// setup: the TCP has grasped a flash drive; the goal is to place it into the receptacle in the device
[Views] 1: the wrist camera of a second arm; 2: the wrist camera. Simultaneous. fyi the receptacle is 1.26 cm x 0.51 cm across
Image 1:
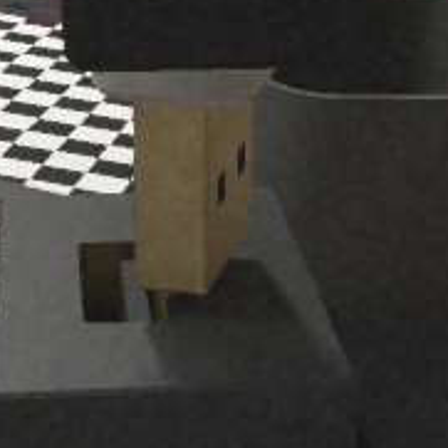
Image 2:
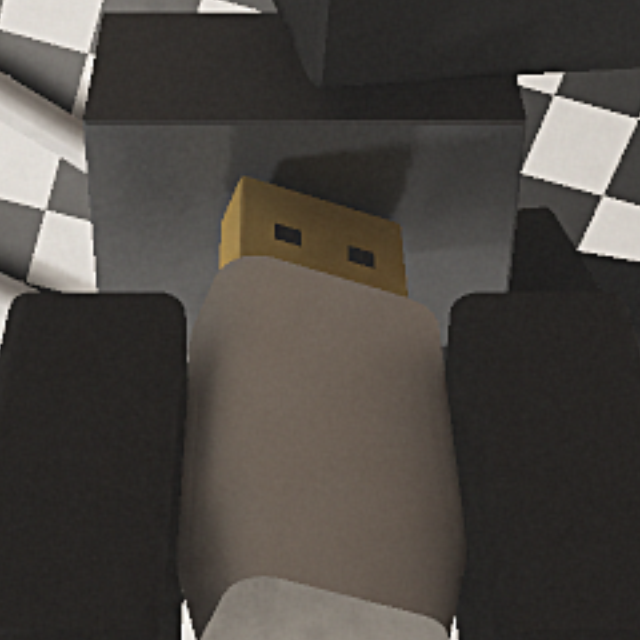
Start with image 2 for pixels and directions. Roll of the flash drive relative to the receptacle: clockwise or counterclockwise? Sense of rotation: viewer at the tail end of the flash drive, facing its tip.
Clockwise

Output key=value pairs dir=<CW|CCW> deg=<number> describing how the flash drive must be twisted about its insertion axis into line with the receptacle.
dir=CCW deg=20

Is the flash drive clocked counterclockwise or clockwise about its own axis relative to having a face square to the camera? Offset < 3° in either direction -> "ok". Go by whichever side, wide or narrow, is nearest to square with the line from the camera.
Clockwise

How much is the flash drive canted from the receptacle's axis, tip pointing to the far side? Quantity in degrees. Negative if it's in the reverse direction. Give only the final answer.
0

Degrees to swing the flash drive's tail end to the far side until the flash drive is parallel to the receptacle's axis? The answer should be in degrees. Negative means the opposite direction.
0

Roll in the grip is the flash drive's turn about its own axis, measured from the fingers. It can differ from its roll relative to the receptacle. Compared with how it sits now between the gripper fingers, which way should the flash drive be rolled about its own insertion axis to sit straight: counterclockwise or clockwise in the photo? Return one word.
counterclockwise

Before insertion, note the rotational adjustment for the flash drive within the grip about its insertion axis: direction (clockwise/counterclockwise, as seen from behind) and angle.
Counterclockwise, 20°

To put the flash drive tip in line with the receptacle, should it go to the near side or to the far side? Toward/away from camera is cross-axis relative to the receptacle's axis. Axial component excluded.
Far side
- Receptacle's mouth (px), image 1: (120, 279)
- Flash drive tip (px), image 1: (195, 255)
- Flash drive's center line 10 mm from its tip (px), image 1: (196, 102)
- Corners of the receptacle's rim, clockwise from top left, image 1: (77, 242), (153, 240), (169, 320), (83, 323)
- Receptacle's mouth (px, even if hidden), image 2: (309, 264)
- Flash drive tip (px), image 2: (311, 222)
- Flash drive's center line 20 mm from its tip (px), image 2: (316, 413)
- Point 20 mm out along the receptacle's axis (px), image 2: (314, 453)
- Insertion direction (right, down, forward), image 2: [0.01, -0.59, 0.81]
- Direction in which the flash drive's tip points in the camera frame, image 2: [0.01, -0.59, 0.81]
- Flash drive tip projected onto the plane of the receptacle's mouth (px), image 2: (310, 211)
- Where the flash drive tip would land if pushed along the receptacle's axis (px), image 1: (195, 276)
